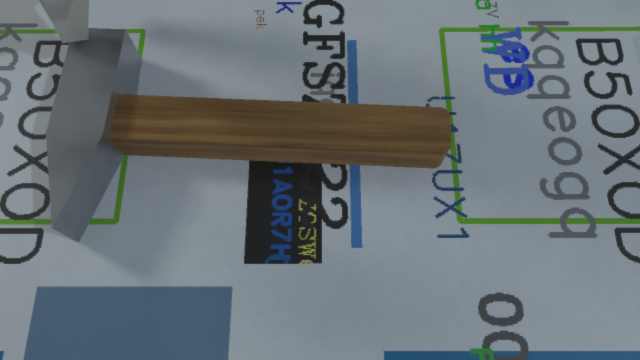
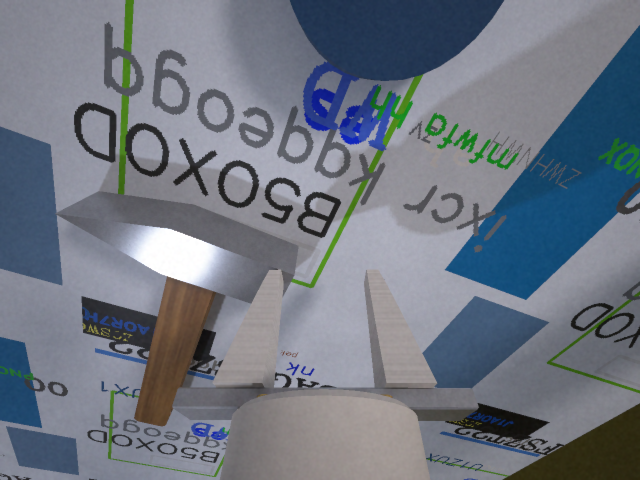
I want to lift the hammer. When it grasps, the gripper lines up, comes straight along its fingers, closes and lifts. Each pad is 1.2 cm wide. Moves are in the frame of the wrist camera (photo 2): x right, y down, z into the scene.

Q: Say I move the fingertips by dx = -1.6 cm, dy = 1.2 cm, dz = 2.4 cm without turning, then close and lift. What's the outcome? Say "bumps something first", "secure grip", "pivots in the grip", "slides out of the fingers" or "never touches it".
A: bumps something first
